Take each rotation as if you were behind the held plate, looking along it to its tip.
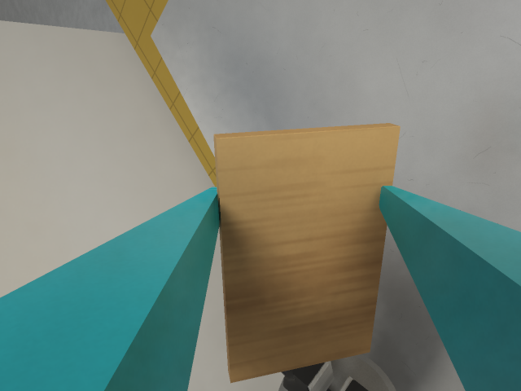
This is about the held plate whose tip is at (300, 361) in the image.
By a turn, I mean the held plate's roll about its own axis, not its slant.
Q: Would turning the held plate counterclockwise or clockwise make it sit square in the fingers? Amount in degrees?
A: Clockwise, 15°
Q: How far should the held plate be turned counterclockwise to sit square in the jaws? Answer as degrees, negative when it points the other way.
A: -15
